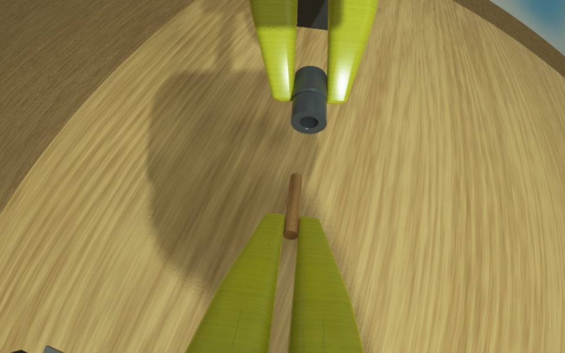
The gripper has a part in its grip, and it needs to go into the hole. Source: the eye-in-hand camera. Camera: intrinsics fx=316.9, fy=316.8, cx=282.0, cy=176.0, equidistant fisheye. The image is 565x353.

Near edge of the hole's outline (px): (309, 116)
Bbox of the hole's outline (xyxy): [299, 116, 318, 128]
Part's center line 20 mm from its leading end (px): (292, 213)
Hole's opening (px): (308, 122)
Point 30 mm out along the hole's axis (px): (304, 206)
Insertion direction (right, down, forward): [0.09, -0.86, 0.50]
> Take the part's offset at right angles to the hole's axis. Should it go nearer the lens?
Yes
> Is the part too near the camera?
No
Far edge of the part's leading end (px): (295, 182)
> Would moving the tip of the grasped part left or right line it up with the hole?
Right
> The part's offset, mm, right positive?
-3.3 mm
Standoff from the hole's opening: 1.4 mm
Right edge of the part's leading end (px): (302, 178)
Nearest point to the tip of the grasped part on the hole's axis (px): (308, 126)
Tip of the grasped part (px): (296, 177)
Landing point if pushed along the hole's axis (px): (296, 174)
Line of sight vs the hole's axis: 50.2°
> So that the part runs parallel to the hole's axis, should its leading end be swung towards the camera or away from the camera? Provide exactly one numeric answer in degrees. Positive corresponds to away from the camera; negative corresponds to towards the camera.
-18.8
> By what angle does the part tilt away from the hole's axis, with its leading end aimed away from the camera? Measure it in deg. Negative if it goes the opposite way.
18.8
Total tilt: 18.8°
